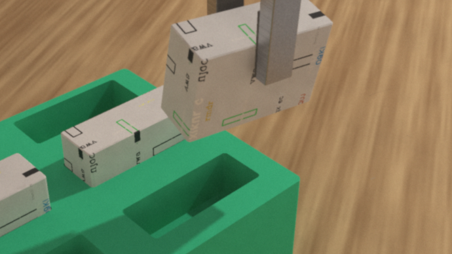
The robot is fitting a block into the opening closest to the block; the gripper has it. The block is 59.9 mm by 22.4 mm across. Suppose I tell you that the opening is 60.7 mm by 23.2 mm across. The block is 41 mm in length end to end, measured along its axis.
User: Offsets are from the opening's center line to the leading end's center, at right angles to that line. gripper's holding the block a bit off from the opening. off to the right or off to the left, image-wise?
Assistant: to the right
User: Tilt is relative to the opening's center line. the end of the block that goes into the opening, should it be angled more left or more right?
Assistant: right
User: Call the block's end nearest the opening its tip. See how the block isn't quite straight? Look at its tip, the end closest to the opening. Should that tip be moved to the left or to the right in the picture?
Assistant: Right
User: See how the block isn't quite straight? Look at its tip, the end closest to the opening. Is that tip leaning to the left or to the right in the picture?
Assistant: Left
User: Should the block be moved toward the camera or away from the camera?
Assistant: toward the camera
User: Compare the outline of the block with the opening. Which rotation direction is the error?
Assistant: Clockwise
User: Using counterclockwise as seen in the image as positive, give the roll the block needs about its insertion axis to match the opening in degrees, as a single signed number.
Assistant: 10
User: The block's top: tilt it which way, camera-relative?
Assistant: Away from the camera.
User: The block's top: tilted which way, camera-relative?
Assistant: Toward the camera.
